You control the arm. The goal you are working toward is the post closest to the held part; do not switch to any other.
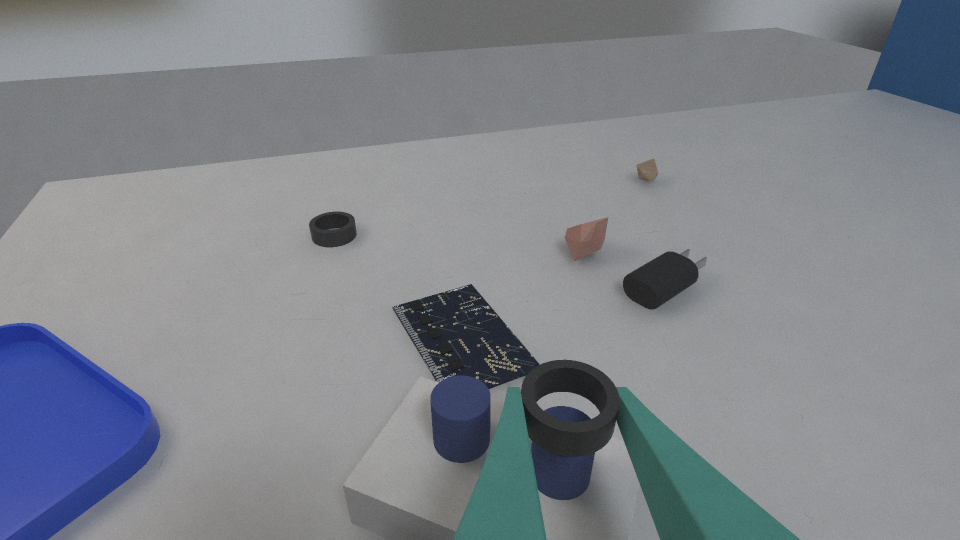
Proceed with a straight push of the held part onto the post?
Yes. It's lined up and straight, so slide it straight on.
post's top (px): (565, 430)
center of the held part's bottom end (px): (566, 417)
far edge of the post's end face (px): (568, 406)
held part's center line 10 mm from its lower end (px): (569, 397)
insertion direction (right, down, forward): [0.00, 0.83, 0.56]
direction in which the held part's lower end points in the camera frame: [0.00, 0.83, 0.56]
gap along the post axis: 7 mm
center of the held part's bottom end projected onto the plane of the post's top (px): (564, 431)
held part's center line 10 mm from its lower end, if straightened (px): (569, 397)
